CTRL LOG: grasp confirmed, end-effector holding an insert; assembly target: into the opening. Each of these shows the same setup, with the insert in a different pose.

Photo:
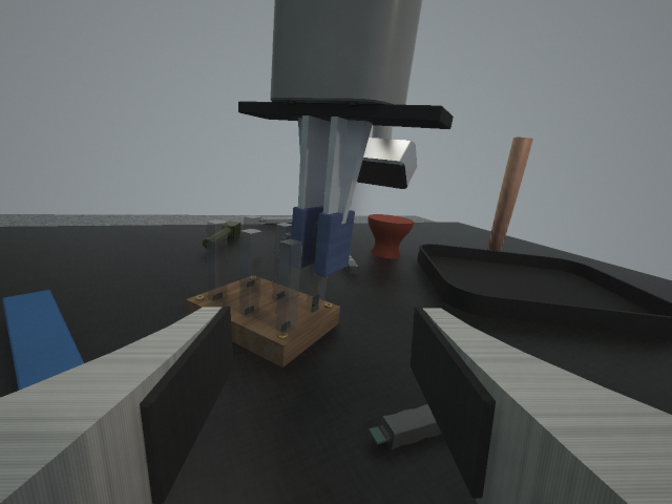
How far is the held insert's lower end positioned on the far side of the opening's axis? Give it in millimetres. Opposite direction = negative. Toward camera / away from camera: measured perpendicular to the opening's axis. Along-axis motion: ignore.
0.0
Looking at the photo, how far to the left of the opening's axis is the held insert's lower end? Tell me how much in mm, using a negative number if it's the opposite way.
0.0
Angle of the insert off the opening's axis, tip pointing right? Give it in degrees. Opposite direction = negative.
-0.3
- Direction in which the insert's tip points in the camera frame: [-0.11, 0.95, 0.29]

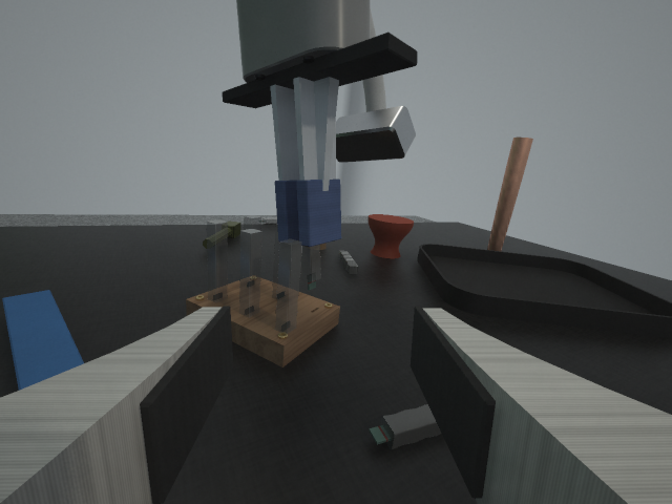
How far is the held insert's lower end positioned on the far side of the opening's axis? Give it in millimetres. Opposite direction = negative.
-3.3
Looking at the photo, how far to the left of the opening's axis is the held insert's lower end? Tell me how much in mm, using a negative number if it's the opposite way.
2.7
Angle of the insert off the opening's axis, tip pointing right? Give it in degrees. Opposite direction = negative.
7.1
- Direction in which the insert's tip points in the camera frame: [0.02, 0.97, 0.23]

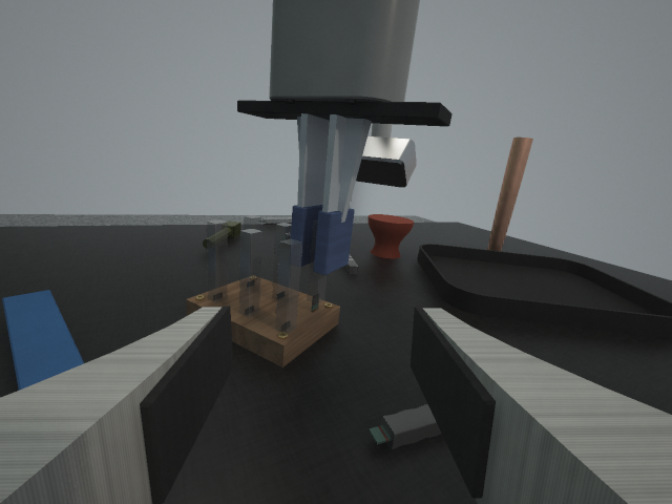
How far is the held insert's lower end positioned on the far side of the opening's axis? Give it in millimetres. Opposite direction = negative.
0.0
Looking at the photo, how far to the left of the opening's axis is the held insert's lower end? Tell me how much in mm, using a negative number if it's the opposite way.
0.0
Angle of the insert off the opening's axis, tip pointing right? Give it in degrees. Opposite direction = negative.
0.0
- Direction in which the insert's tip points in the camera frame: [-0.10, 0.95, 0.29]
